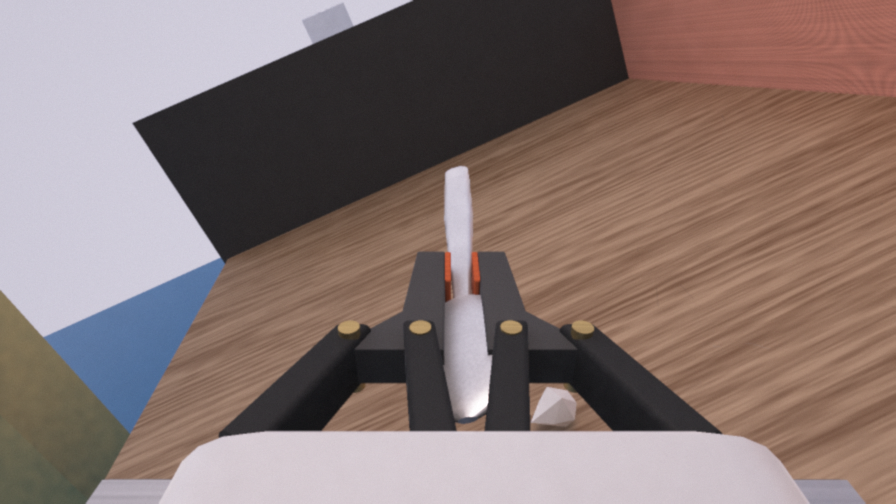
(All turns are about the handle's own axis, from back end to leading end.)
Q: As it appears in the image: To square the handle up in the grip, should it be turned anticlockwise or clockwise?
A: Clockwise

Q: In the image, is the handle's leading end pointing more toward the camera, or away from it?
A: Away
